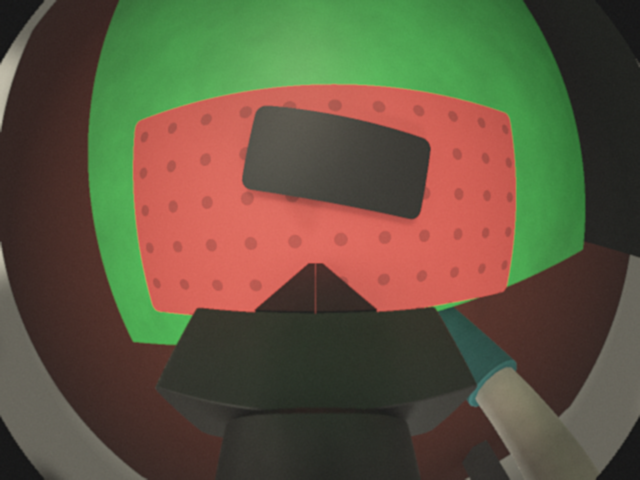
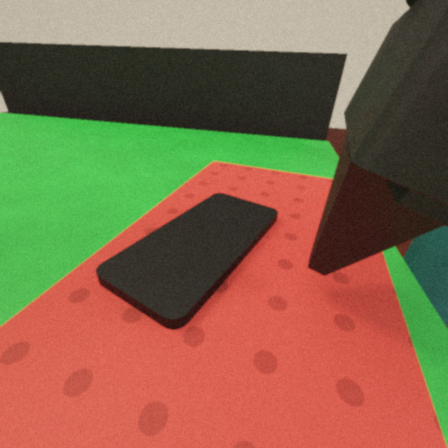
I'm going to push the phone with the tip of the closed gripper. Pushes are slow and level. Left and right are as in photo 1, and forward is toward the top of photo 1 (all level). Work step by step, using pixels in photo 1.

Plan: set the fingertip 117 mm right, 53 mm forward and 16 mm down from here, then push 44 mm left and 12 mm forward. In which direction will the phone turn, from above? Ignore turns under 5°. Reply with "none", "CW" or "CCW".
Center of mass: (340, 159)
Path: (449, 200) to (405, 183)
Looking along the push, its line passes 1 mm left of the center of mass.
That leaves almost no lever to turn it.
Answer: none
